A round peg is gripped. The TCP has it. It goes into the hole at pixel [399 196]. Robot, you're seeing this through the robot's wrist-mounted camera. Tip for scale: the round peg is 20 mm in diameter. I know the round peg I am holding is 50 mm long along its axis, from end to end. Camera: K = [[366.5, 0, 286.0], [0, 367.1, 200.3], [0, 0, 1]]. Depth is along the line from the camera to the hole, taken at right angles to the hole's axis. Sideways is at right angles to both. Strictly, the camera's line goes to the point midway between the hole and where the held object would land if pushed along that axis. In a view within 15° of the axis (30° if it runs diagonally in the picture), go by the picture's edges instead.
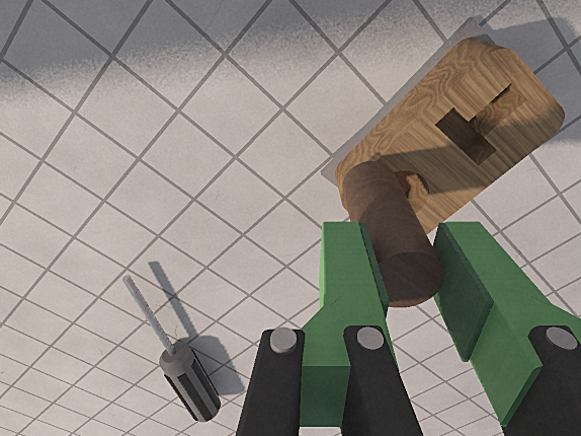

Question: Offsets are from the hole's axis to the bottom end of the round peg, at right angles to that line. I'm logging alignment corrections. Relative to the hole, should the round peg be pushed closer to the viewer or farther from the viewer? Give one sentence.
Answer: It should be pushed farther from the viewer.
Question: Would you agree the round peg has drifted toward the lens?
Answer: Yes
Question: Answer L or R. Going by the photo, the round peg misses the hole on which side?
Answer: L
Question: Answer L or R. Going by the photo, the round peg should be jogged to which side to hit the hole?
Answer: R
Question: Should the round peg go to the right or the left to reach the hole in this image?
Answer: The right
